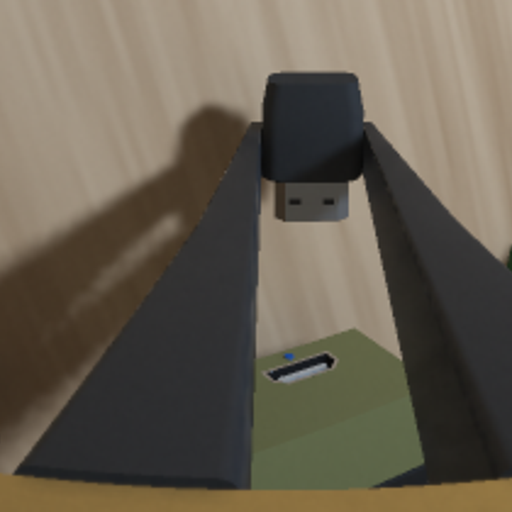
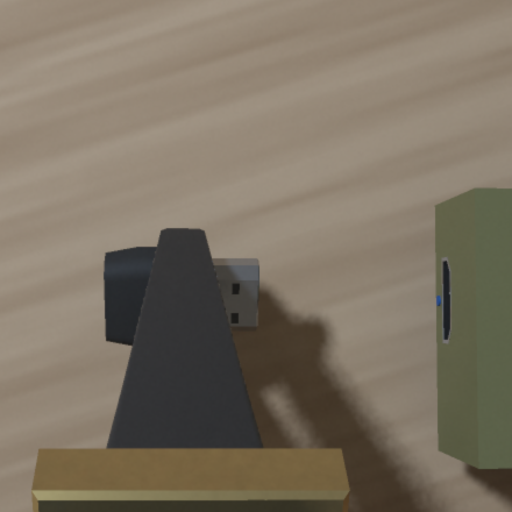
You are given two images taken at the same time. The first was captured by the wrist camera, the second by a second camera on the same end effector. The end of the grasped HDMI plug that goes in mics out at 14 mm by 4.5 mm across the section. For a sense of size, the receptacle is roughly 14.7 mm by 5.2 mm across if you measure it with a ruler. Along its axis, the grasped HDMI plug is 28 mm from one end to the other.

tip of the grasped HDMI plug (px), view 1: [311, 217]
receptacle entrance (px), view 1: [303, 368]
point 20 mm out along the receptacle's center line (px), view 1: [305, 286]
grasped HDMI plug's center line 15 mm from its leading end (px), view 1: [312, 144]
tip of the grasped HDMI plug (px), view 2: [257, 297]
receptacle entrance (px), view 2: [446, 300]
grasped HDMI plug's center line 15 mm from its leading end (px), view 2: [176, 297]
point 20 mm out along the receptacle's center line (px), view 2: [340, 300]
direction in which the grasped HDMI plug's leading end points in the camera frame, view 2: [1.00, 0.00, 0.02]
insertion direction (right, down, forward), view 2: [1.00, 0.00, 0.04]
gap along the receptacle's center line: 35.4 mm
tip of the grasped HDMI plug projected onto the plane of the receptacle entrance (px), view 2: [447, 297]
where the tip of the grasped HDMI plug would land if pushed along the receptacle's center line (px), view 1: [307, 370]

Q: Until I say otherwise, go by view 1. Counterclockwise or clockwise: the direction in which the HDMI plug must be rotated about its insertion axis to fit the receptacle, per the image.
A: counterclockwise

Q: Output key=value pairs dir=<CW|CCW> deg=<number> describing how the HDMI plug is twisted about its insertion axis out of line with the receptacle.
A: dir=CW deg=31

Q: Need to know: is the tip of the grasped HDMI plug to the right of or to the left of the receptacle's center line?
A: right

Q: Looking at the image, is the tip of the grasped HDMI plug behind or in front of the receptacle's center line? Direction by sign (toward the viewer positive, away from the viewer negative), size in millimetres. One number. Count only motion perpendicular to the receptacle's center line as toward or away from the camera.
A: 0.4

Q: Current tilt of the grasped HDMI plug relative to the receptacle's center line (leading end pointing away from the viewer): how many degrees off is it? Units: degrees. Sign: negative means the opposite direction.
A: -1
